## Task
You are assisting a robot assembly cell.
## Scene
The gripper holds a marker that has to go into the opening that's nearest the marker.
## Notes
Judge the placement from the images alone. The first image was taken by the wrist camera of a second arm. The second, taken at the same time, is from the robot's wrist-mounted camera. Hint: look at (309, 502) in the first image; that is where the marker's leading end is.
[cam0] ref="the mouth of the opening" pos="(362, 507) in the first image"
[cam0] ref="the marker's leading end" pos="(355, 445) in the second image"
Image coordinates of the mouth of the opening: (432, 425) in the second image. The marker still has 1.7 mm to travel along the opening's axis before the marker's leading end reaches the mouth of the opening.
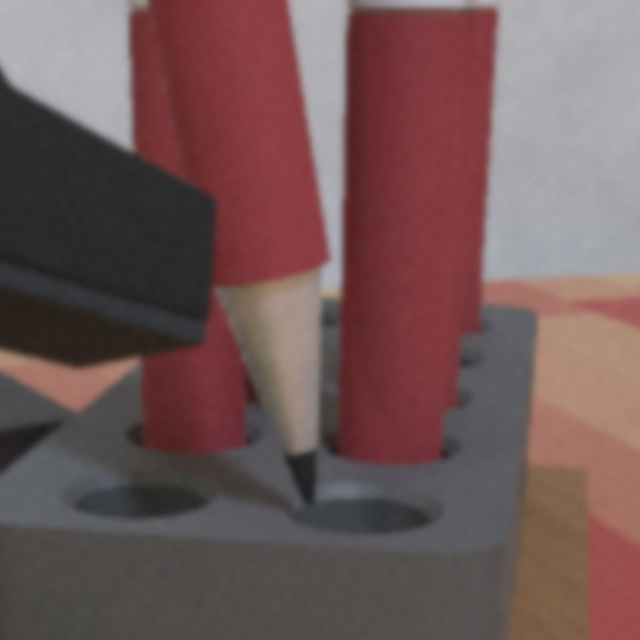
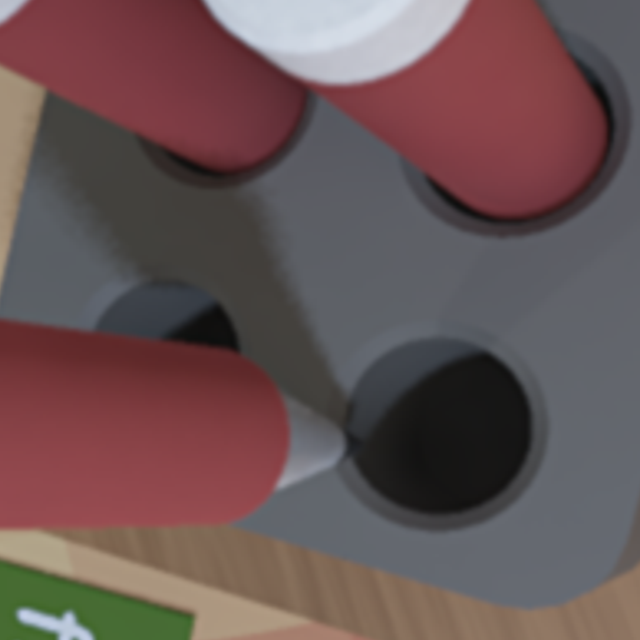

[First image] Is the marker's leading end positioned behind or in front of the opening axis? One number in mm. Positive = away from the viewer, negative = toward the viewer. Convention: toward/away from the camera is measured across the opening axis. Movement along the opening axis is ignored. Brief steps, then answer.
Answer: Leading end at (309, 502), opening at (362, 507)
Gap along the axis ≈ 1.7 mm
Pushed straight in, it lands at (309, 513)
Its miss has a component of 6.9 px toward the viewer
Scale that way ≈ 2.15 px/mm
Offset = 6.9 / 2.15 = 3.2 mm
Final answer: -3.2

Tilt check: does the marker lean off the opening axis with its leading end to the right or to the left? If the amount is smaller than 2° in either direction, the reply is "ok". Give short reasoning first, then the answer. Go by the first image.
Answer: Leading end at (309, 502)
50 mm back along its center line: (244, 148)
If it were straight, that would be at (313, 142)
The difference has a component of 68.6 px to the left
At about 7.49 px/mm, that's 68.6 / 7.49 = 9.2 mm
Its tail end leans asin(9.2 / 50) = 11° that way, so its leading end points to the right
Final answer: right

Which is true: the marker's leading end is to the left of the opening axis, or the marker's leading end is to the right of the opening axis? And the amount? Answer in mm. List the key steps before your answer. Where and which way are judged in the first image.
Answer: Leading end at (309, 502), opening at (362, 507)
Gap along the axis ≈ 1.7 mm
Pushed straight in, it lands at (309, 513)
Its miss has a component of 53.2 px to the left
Scale that way ≈ 6.71 px/mm
Offset = 53.2 / 6.71 = 7.9 mm
Final answer: 7.9 mm left
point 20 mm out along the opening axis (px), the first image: (366, 374)
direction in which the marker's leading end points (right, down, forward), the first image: [0.18, 0.90, 0.41]
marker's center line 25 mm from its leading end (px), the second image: (250, 439)
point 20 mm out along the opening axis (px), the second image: (391, 421)
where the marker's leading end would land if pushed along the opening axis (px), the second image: (359, 445)

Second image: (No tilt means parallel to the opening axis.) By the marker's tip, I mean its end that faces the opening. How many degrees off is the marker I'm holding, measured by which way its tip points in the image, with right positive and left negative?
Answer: 11°

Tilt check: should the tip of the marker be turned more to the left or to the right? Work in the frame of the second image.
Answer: left

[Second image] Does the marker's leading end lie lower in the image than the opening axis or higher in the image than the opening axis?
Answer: lower
